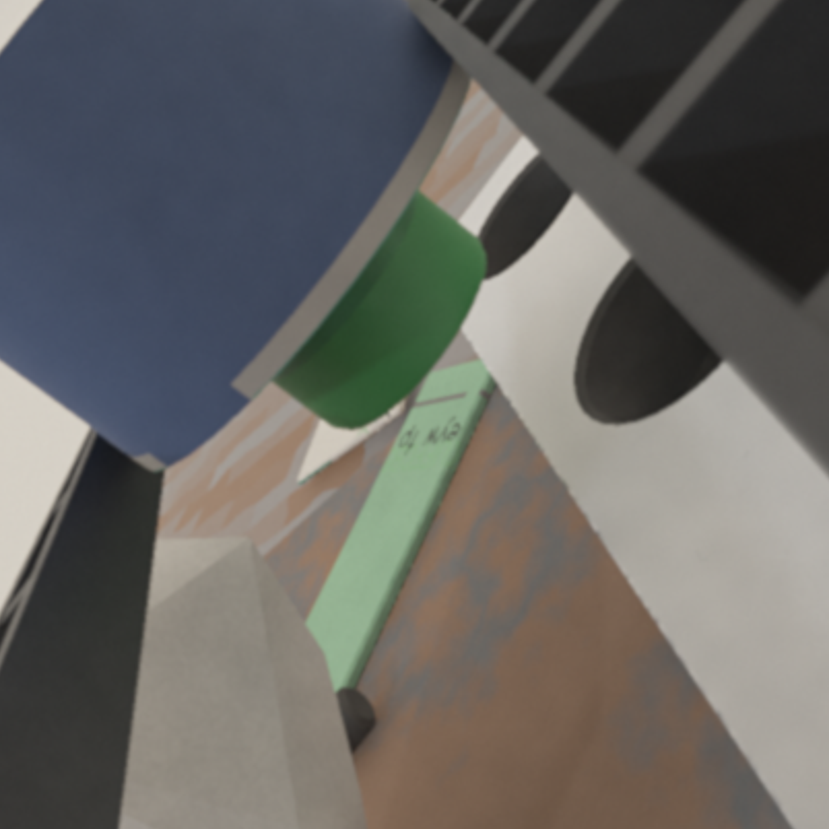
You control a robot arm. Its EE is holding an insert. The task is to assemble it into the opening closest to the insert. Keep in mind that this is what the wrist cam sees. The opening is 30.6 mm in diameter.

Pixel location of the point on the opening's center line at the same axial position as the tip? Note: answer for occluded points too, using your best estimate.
(522, 192)
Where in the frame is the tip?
(408, 334)
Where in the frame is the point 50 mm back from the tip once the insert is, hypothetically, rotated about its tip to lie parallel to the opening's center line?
(48, 81)
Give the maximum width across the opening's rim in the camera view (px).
272 px
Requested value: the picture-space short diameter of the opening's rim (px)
130 px
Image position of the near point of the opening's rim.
(740, 334)
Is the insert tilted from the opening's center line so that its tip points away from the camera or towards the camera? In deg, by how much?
away, 0.7 degrees
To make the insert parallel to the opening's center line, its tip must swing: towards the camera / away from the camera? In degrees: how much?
towards, 0.7 degrees
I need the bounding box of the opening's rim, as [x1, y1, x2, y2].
[579, 192, 780, 417]
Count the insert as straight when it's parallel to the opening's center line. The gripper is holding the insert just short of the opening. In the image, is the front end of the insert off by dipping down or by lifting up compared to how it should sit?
down
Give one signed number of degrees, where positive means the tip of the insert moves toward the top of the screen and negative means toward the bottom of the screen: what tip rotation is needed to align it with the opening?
2.8
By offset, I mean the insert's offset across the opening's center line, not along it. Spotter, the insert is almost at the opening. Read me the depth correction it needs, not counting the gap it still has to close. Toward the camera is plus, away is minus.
+3.1 mm
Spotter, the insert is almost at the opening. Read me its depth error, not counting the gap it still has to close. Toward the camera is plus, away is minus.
-3.1 mm
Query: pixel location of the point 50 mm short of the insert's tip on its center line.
(60, 64)
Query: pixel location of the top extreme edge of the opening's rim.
(751, 192)
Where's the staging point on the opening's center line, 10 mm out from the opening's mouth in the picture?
(603, 251)
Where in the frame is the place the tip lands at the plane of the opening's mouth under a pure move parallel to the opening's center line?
(555, 437)
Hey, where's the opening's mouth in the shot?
(671, 301)
